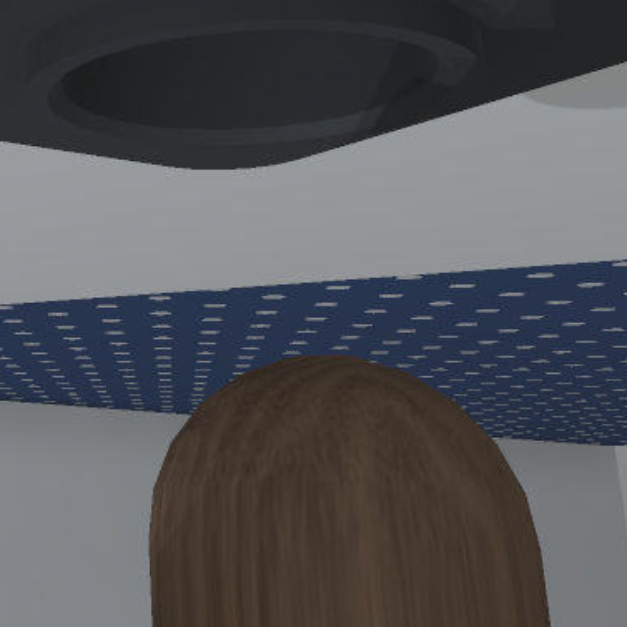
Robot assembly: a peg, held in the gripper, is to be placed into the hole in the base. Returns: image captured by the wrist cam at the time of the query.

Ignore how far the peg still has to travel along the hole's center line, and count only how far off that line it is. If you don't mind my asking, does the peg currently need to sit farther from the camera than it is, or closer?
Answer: closer
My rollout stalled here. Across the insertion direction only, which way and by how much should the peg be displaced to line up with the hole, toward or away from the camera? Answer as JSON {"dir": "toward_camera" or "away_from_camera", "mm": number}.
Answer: {"dir": "toward_camera", "mm": 10.8}
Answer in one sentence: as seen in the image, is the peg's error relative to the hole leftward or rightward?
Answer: Its error is rightward.
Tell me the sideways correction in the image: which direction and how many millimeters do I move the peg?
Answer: Left, 4.7 mm
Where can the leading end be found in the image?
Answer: [321, 358]
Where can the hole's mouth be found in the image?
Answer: [244, 95]
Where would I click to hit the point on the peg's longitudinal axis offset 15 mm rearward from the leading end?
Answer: [336, 541]
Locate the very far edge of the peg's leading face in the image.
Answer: [321, 362]
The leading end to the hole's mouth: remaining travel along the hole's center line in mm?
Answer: 21.2 mm
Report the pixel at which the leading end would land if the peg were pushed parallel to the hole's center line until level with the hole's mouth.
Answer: [301, 124]
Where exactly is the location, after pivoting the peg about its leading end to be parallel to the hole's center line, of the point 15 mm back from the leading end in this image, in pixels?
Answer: [336, 541]
